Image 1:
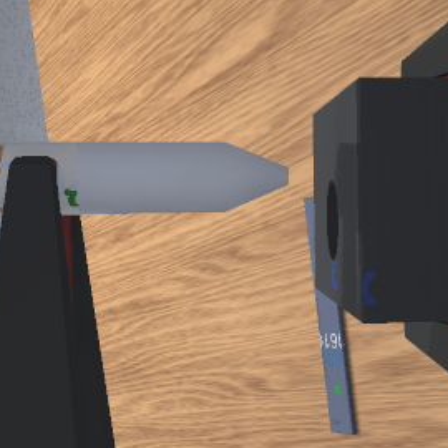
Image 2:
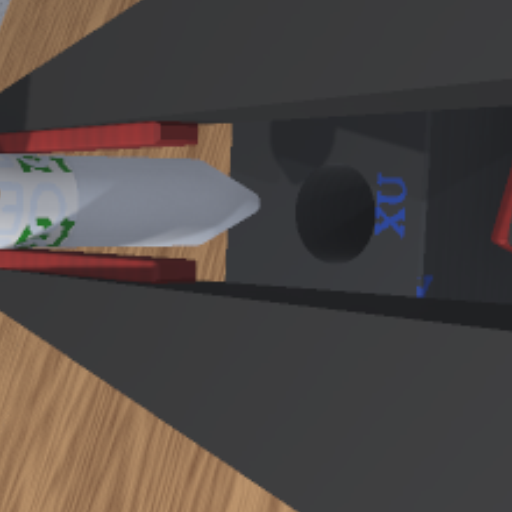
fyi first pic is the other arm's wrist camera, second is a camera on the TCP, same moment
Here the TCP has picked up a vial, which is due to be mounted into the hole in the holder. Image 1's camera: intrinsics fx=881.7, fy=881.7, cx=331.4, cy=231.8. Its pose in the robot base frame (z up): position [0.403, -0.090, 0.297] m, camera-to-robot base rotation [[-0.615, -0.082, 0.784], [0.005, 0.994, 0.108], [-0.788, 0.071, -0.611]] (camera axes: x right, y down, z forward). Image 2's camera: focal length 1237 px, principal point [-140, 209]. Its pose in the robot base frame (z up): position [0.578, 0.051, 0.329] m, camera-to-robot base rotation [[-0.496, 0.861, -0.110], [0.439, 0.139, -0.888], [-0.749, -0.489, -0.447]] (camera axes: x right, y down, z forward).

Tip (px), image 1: [288, 176]
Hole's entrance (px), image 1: [332, 220]
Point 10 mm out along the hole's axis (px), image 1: [275, 221]
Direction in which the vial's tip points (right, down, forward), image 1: [0.99, -0.02, 0.15]
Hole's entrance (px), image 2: [333, 213]
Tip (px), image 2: [252, 202]
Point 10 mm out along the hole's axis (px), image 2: [281, 213]
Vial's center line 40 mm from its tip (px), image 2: [18, 201]
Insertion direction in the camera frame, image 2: [0.90, 0.00, 0.44]
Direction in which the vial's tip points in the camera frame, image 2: [0.90, 0.00, 0.44]
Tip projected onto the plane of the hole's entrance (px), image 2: [292, 202]
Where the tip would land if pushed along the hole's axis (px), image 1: [332, 175]
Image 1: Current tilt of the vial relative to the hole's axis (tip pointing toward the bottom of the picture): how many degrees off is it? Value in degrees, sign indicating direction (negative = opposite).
0
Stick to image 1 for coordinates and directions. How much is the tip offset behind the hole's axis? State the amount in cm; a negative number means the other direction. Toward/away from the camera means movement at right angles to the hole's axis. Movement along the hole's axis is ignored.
-0.10
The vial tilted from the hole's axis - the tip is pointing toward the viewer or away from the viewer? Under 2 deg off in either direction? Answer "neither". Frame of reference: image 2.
neither
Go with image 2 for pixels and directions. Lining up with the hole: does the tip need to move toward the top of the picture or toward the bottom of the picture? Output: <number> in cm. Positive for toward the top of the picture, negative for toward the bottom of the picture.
-0.15
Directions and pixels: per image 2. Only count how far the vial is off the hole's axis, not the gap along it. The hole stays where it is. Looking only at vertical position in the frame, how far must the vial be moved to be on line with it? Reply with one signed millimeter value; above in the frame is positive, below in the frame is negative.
-1.5 mm
